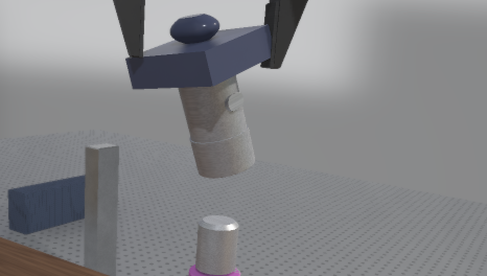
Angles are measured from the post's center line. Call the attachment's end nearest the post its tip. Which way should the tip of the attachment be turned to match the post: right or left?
Left

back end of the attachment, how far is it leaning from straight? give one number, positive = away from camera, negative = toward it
-10°

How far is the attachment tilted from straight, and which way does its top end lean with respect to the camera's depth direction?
10 degrees, top end toward the camera

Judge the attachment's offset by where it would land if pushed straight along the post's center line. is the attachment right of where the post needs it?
yes

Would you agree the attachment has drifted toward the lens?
No
